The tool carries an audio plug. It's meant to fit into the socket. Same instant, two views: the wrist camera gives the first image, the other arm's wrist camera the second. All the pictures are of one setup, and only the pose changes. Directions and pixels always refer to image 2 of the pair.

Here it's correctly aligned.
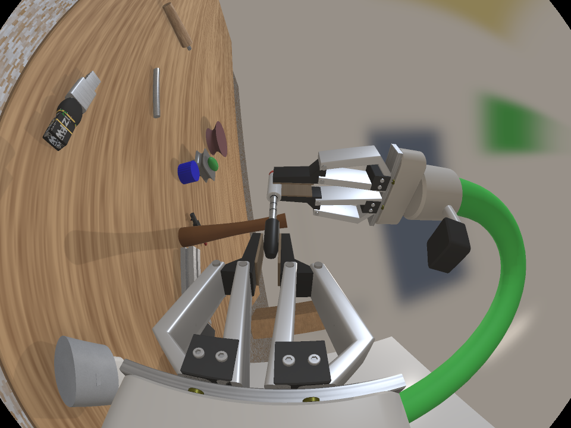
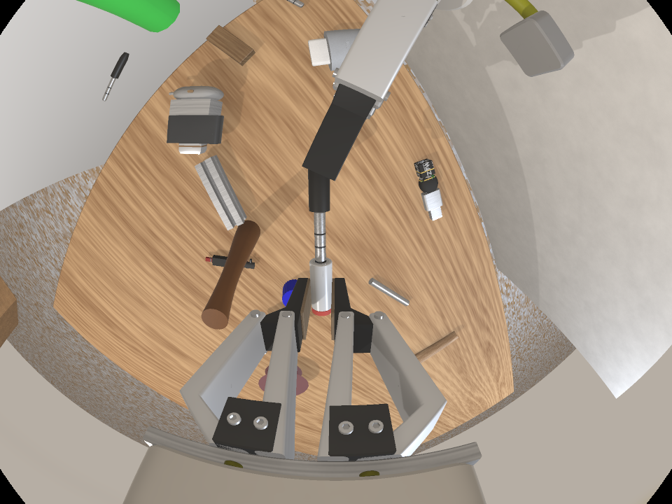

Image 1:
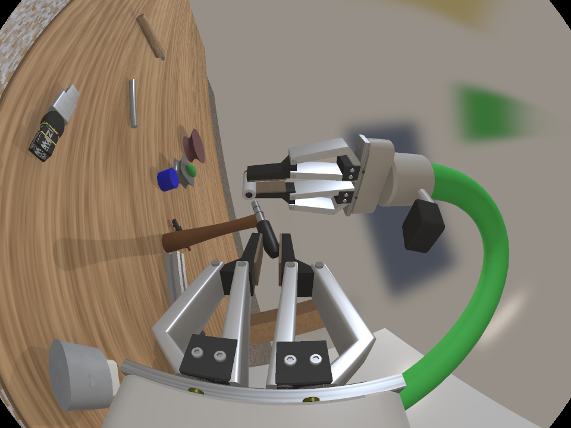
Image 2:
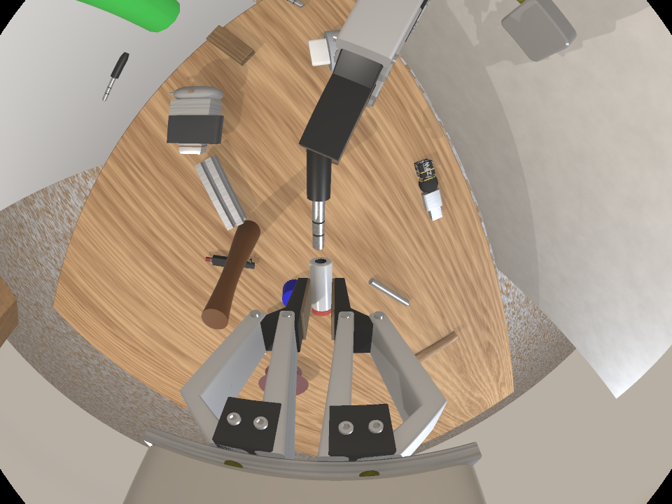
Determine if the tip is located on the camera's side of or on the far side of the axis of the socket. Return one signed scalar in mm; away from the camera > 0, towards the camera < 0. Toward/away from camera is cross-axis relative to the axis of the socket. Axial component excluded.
-5
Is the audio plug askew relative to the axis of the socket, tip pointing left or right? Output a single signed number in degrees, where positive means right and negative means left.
-1
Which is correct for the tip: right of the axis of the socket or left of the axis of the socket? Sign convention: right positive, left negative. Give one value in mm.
-1
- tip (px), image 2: (318, 247)
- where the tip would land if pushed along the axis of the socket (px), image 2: (318, 264)
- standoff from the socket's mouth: 10 mm

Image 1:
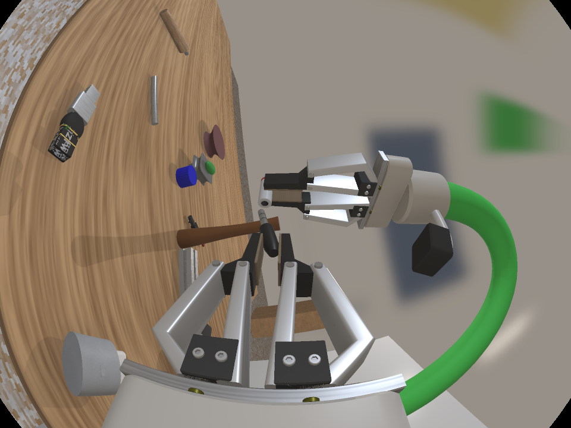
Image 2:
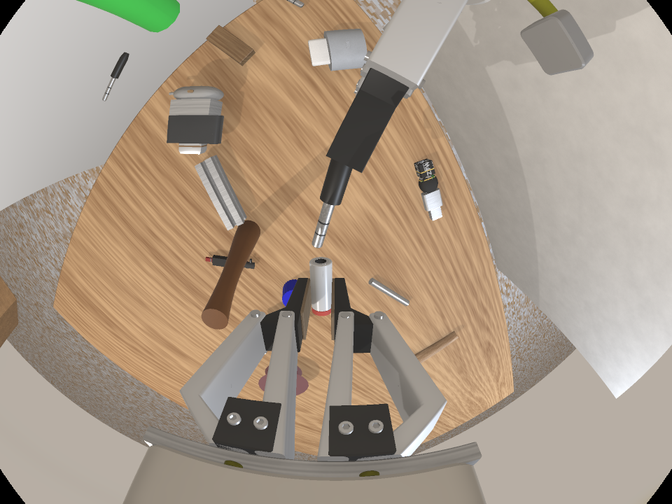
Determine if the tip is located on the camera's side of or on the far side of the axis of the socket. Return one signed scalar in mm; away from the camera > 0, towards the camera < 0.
3
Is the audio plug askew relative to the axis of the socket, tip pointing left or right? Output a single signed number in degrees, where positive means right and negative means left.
-15
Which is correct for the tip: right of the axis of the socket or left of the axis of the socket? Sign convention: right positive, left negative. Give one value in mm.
-2
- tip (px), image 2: (316, 245)
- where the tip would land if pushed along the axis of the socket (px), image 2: (317, 259)
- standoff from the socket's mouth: 8 mm

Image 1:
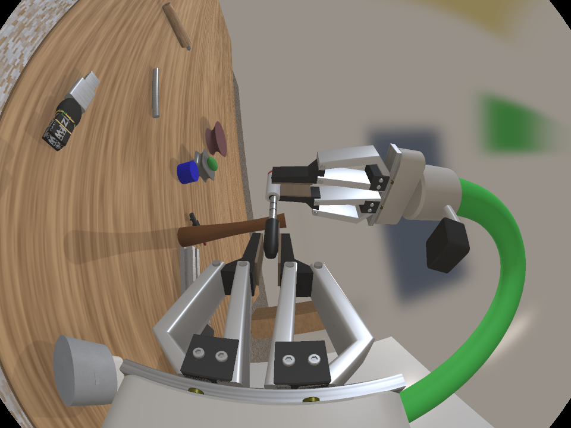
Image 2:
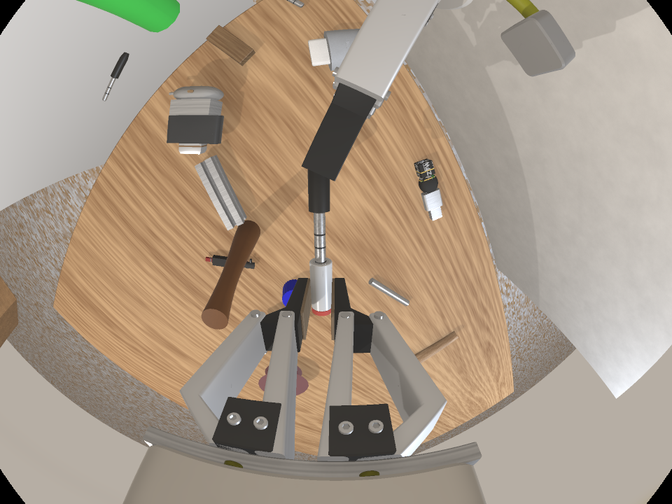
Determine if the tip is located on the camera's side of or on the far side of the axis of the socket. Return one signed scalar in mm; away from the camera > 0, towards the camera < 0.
-1
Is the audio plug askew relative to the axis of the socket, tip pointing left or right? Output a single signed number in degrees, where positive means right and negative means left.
0
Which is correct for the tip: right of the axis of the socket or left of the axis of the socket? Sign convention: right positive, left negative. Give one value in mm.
0
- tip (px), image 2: (320, 261)
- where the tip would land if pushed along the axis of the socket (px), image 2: (320, 261)
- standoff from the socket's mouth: 0 mm

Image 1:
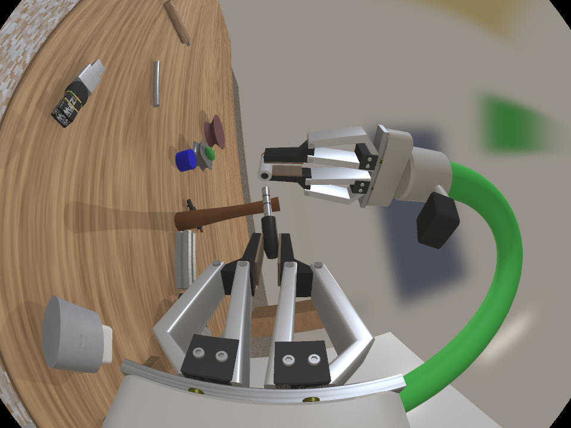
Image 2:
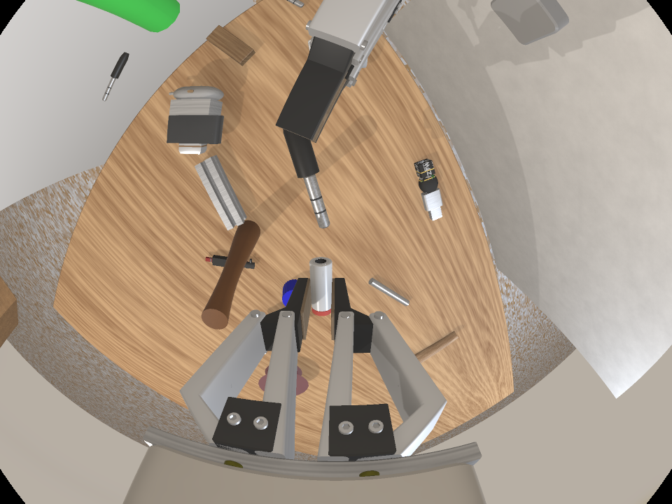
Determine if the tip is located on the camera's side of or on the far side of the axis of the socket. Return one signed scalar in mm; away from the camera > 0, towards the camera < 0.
-3
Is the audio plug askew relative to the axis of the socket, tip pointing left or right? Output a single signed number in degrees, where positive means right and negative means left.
15
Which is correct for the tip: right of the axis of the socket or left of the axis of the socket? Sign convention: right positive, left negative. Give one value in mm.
3
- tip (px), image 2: (325, 226)
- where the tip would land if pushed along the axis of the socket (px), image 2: (325, 262)
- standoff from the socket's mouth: 22 mm
